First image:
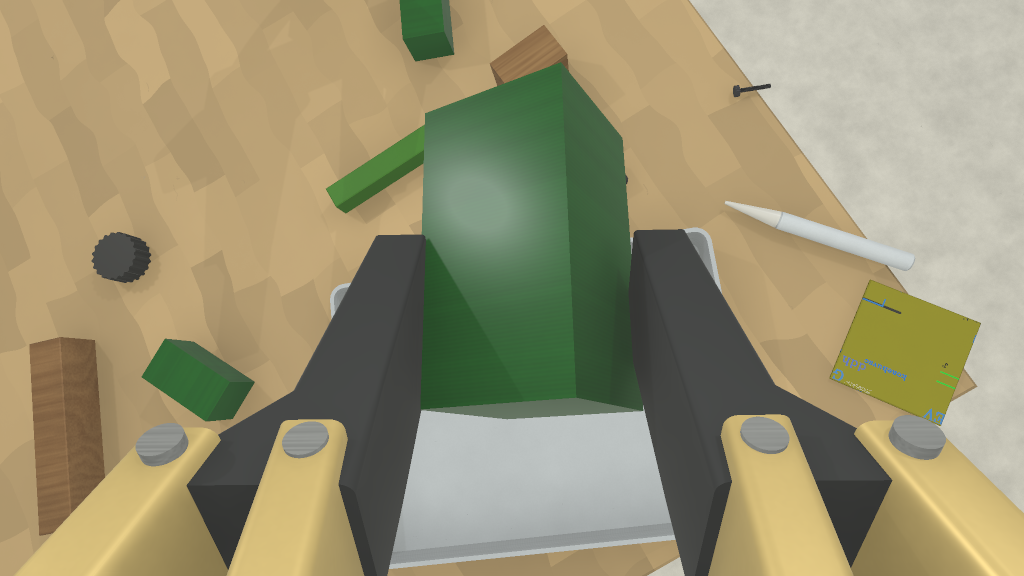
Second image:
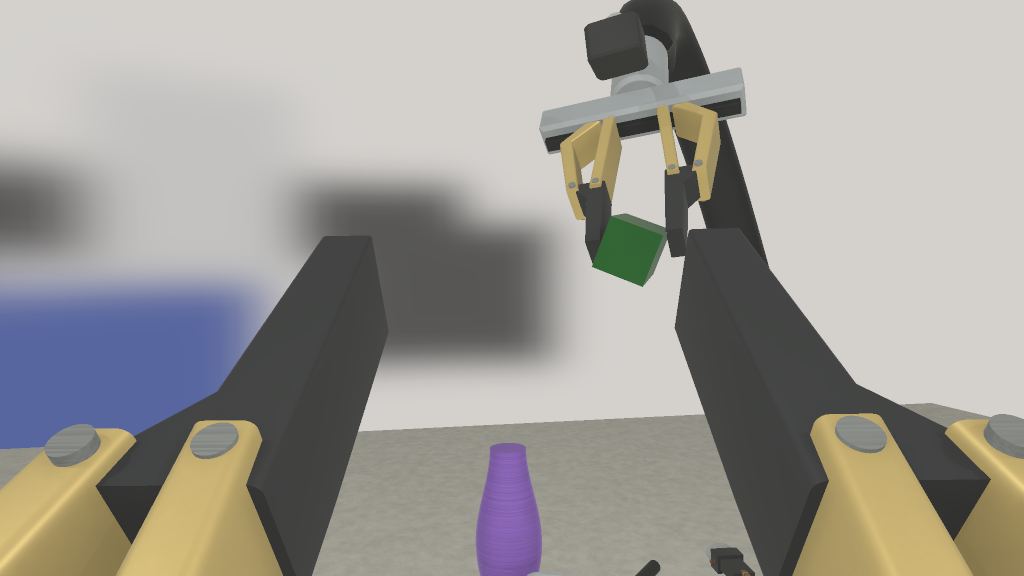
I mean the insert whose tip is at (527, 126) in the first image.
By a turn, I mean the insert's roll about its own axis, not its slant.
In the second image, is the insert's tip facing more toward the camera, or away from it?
Toward
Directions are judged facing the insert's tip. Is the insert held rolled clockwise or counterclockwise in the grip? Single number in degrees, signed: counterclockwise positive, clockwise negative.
-29
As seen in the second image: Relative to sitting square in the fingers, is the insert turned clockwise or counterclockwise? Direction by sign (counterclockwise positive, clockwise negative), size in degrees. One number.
-29
